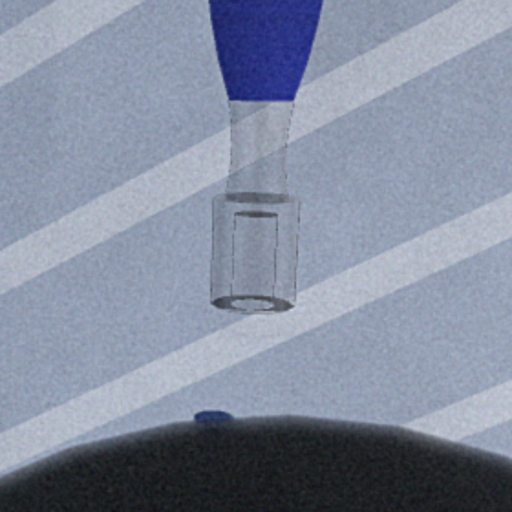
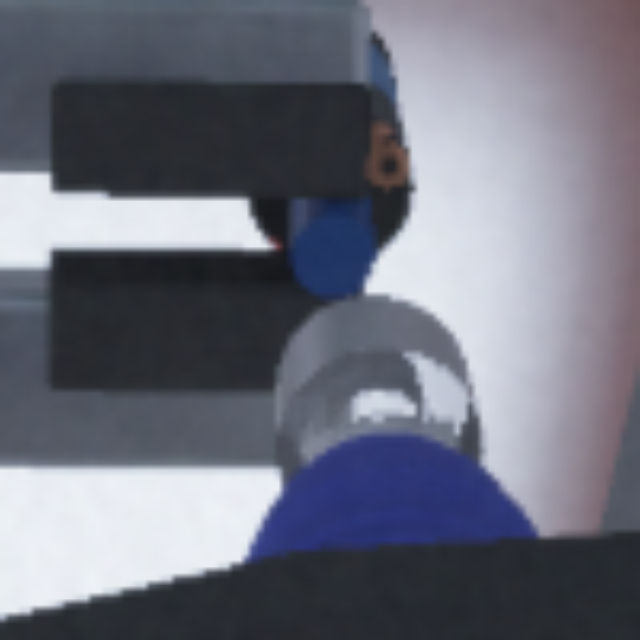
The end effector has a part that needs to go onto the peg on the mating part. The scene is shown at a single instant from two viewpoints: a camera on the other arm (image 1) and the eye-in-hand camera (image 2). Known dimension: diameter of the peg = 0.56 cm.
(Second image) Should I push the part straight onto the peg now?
No. Shift the part 2 mm left and 5 mm toward the top of the picture. Then slide it straight on.
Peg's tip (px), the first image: (213, 417)
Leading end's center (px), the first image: (252, 304)
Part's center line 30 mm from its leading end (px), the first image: (262, 76)
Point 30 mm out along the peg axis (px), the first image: (221, 201)
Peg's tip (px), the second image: (334, 256)
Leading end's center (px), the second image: (373, 388)
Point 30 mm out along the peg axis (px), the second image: (340, 364)
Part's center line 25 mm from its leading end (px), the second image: (385, 502)
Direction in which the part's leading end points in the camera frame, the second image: [-0.01, -0.21, 0.98]
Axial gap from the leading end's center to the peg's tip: 16 mm
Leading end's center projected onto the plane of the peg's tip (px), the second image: (367, 330)
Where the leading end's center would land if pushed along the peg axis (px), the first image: (247, 411)
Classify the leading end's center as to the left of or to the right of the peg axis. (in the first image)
Right
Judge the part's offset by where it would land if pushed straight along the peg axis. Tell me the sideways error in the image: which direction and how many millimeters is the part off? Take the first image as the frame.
Right, 5 mm
